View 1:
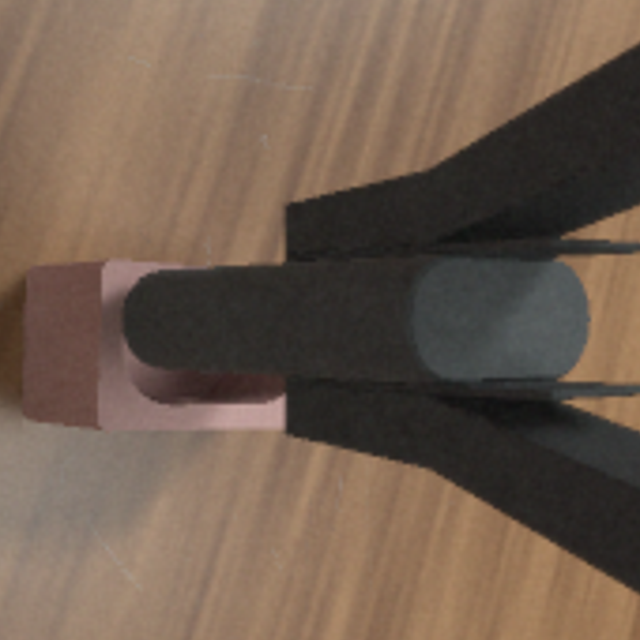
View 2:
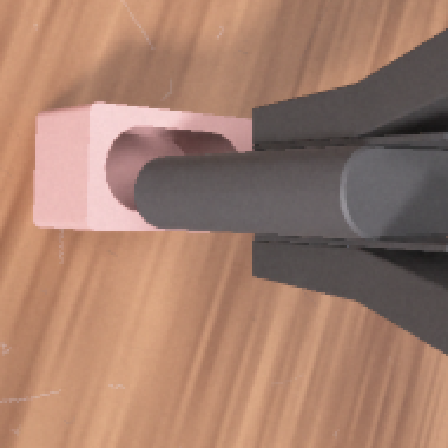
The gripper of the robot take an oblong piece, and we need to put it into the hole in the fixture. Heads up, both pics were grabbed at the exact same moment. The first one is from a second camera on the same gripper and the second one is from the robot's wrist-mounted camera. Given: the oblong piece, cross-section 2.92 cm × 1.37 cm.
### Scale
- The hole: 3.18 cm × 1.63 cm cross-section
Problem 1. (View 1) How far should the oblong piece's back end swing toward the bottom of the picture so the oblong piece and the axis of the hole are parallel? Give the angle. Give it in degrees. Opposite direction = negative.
0
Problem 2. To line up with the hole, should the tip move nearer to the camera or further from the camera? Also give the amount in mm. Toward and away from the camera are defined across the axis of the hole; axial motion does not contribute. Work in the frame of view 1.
further, 3.2 mm
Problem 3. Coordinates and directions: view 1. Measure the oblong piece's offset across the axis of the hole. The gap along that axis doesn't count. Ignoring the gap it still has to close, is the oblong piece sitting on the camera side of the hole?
Yes
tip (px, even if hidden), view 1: (209, 319)
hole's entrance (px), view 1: (217, 348)
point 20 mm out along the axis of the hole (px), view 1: (306, 350)
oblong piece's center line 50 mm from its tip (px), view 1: (470, 319)
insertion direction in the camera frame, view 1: [-0.63, 0.00, 0.78]
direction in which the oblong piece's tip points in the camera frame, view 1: [-0.63, 0.00, 0.78]
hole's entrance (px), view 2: (177, 171)
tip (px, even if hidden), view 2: (197, 192)
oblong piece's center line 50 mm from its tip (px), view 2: (387, 192)
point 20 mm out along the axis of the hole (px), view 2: (241, 169)
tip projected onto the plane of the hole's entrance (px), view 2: (190, 192)
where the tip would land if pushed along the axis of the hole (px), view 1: (200, 319)
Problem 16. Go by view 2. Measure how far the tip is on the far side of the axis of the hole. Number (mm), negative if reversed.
3.0
